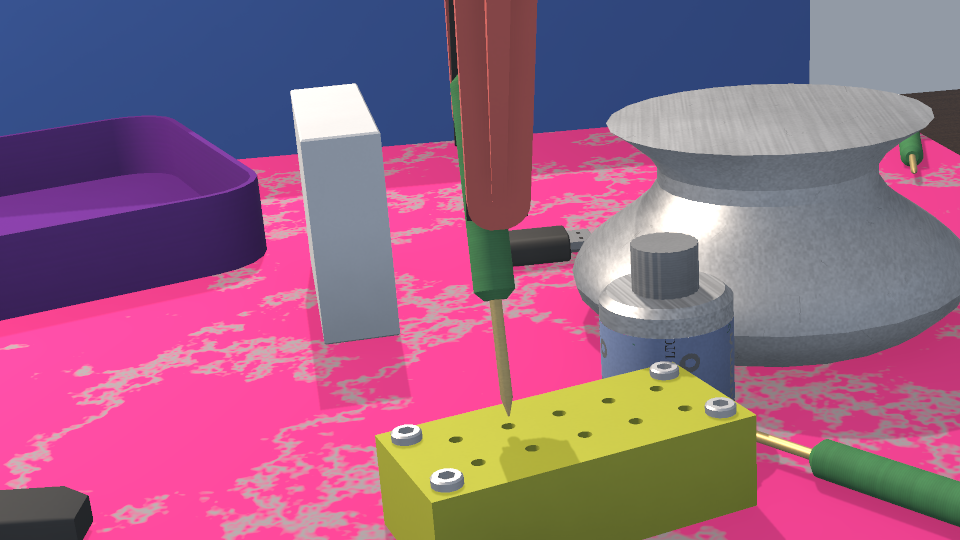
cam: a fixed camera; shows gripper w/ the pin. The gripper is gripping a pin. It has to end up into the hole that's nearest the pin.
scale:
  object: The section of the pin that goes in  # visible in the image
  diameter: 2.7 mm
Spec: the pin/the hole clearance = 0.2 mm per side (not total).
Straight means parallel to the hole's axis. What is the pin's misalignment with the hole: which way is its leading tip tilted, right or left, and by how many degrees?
Right, 2 degrees
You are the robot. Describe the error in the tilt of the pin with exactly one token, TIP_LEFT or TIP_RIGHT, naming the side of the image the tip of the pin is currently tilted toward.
TIP_RIGHT
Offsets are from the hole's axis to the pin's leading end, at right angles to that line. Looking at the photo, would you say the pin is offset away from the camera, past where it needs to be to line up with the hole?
No
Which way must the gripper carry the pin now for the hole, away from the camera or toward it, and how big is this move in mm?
Away from the camera, 2.5 mm.
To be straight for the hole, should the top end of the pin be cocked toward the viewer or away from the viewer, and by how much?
Toward the viewer, 23°
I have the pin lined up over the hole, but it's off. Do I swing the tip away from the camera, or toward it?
Away from the camera.
